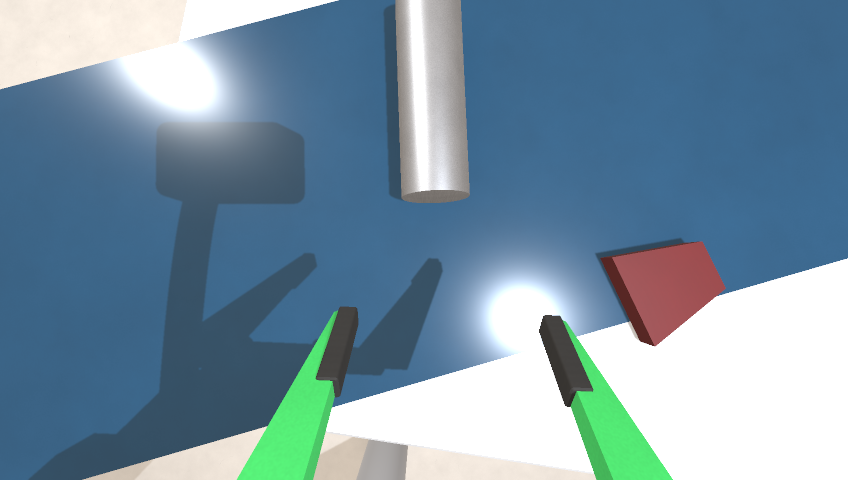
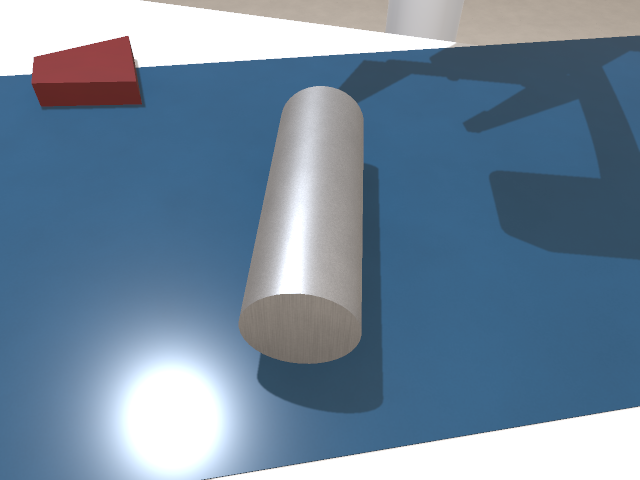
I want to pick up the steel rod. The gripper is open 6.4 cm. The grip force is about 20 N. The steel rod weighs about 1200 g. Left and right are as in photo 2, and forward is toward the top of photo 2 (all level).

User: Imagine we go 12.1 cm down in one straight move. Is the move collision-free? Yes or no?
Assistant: No
